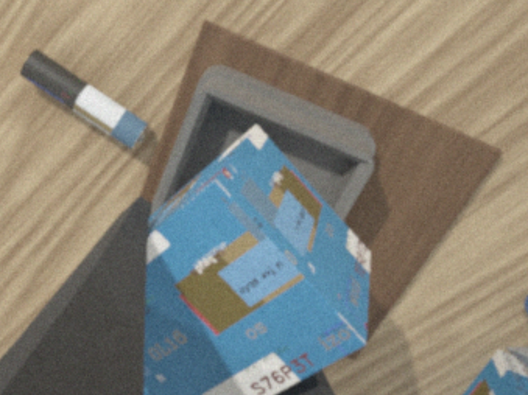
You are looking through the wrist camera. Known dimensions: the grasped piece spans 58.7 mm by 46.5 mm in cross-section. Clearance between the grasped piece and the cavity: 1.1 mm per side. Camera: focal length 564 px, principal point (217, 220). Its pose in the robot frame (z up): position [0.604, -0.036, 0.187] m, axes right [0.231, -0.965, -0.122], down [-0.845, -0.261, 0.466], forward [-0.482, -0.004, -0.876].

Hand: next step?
Swing the grasped piece's back end 8° to the right, pivoting on its leading end. Roll it 24° anticlockwise, as seen from its back end. Shift the grasped piece 1.3 mm to the right. Then guide it straight in.

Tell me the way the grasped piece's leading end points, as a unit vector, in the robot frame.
[-0.01, -0.14, -0.99]

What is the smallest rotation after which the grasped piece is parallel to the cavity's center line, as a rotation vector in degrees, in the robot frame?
[8, 0, 0]

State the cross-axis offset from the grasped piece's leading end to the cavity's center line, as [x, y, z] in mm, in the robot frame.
[-0.2, -1.3, 0.0]

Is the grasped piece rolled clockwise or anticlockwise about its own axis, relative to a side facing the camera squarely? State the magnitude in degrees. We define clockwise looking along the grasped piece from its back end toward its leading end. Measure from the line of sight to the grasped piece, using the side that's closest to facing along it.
clockwise, 23°

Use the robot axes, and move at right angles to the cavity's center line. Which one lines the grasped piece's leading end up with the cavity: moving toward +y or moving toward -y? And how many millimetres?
-y, 1.3 mm
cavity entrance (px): (246, 216)
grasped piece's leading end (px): (236, 247)
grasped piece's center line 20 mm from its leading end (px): (218, 283)
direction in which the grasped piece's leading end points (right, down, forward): [0.26, -0.42, 0.87]
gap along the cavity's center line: 21.0 mm
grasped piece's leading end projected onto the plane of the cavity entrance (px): (242, 214)
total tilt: 8°
